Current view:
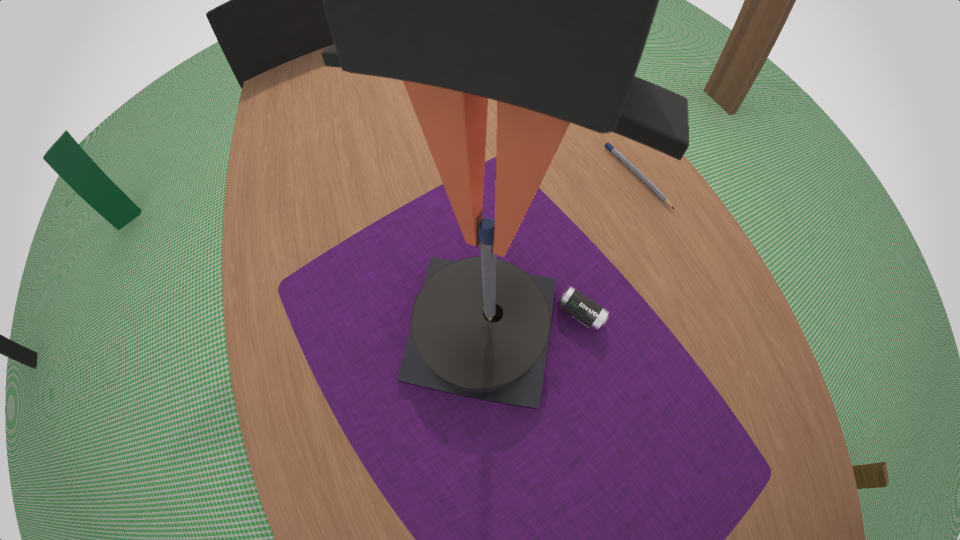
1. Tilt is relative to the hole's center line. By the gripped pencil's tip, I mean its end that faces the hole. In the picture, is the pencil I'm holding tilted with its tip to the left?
No
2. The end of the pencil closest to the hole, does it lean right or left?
It leans right.
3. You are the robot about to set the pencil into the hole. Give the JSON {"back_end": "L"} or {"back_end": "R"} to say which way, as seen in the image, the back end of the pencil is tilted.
{"back_end": "L"}
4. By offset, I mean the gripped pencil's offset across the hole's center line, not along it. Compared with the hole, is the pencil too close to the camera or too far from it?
Too close
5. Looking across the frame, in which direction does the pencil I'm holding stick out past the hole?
To the left.
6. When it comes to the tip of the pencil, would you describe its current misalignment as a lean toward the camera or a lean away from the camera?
Toward
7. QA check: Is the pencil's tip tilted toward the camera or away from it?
The tip is tilted 3° toward the camera.
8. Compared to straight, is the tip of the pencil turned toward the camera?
Yes
